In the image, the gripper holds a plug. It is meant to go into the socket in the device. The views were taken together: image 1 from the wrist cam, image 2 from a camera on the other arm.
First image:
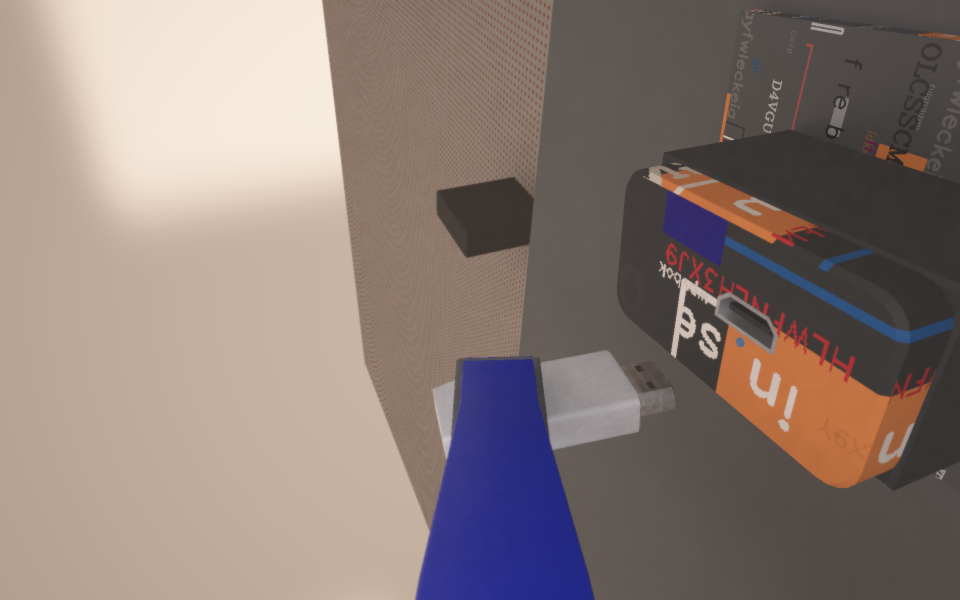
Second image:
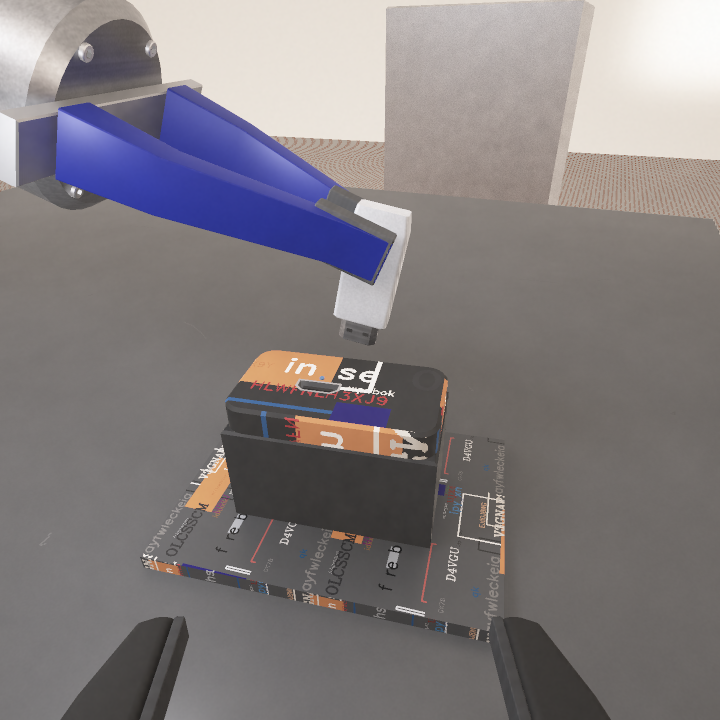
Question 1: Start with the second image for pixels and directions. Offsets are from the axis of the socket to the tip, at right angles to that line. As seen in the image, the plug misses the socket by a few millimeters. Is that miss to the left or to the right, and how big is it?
To the right, 15 mm
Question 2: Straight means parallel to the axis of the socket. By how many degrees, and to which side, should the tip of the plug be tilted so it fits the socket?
11° to the right
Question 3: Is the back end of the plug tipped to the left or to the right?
right
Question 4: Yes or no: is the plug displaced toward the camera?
No
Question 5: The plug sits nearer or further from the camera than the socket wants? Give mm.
Further, 16 mm.
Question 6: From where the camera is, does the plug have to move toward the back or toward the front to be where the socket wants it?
front
